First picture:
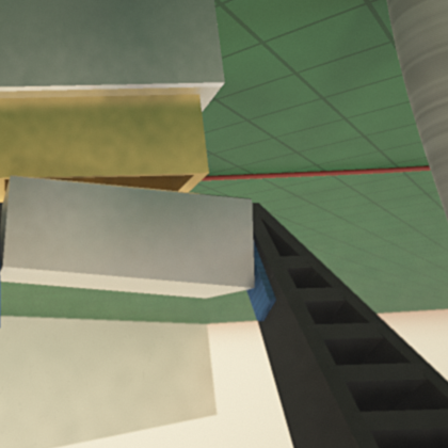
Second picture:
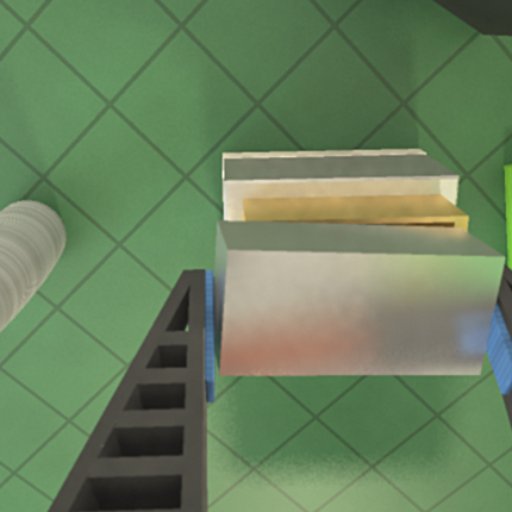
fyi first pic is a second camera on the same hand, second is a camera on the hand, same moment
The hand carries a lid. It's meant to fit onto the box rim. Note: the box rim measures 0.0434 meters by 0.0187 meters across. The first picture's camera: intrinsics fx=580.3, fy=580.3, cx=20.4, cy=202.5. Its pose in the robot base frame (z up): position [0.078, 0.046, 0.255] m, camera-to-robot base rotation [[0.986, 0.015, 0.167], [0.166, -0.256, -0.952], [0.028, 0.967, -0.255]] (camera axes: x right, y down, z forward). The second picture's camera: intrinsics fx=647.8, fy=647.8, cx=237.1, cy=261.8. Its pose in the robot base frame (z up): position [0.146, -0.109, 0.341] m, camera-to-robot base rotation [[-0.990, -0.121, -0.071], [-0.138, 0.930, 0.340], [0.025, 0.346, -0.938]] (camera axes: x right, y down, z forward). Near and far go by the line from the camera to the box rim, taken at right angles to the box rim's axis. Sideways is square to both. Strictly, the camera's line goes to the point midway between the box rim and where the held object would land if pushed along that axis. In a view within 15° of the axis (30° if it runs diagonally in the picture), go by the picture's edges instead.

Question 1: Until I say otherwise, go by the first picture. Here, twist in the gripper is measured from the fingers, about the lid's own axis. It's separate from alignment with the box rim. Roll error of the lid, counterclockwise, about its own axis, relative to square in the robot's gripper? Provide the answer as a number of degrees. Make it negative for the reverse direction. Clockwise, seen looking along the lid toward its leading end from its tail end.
-5

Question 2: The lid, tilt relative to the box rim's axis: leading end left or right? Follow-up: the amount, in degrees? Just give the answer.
6° right

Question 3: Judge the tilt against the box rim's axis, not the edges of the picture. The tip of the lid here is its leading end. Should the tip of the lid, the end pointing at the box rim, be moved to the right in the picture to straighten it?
No

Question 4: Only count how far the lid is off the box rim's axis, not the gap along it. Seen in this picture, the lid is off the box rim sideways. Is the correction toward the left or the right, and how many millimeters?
Toward the left, 4.8 mm

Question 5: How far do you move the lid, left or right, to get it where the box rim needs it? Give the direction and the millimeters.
4.8 mm left

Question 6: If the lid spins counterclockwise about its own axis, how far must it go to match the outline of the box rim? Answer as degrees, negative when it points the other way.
5

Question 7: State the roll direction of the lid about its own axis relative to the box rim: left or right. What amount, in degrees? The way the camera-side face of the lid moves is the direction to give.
5° right

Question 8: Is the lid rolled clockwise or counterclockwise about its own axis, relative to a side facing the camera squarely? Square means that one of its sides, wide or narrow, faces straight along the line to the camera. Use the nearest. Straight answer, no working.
Clockwise

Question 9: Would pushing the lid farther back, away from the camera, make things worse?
No

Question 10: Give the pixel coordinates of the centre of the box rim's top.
[94, 188]

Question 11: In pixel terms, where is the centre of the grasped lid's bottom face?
[117, 200]

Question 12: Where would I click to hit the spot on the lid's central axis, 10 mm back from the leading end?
[116, 247]

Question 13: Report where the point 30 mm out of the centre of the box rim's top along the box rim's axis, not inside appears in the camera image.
[103, 331]

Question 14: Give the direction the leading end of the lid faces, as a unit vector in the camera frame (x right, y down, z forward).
[0.07, -0.97, 0.25]

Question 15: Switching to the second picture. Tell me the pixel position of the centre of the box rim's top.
[355, 263]

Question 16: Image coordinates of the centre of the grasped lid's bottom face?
[334, 279]

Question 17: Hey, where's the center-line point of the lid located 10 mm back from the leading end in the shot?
[349, 299]

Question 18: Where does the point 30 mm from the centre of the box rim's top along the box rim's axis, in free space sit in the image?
[392, 331]

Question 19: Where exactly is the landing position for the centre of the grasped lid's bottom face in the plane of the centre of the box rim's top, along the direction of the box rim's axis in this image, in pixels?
[331, 273]

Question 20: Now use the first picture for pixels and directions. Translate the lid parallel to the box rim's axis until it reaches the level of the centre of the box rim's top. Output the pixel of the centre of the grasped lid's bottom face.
[116, 185]
